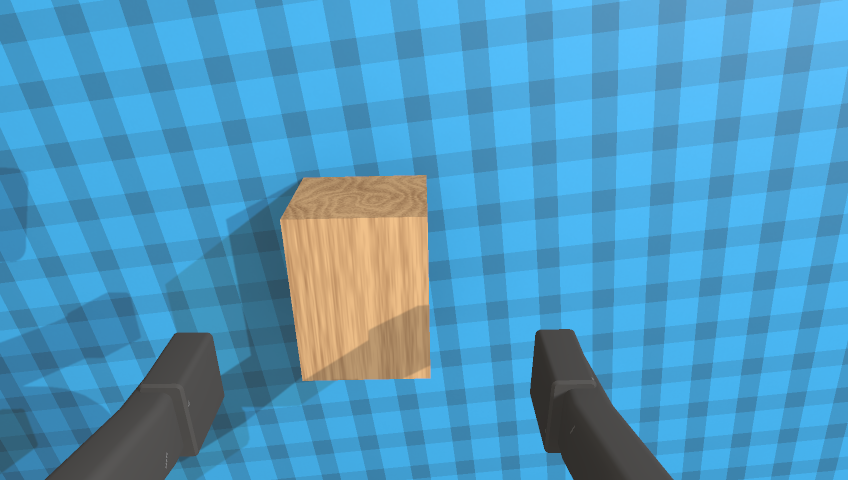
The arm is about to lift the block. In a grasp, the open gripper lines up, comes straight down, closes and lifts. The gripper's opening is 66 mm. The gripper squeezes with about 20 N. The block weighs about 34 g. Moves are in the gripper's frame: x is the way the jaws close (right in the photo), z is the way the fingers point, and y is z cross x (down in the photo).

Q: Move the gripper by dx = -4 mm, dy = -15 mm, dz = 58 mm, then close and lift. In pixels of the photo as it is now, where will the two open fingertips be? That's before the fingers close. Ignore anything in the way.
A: [259, 199] and [486, 197]

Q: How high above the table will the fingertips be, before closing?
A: 6 mm

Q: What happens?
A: It's held firmly, and lifts cleanly.

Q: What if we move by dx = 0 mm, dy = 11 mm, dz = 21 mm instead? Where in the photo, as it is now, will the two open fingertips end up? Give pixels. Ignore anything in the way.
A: [253, 350] and [514, 347]
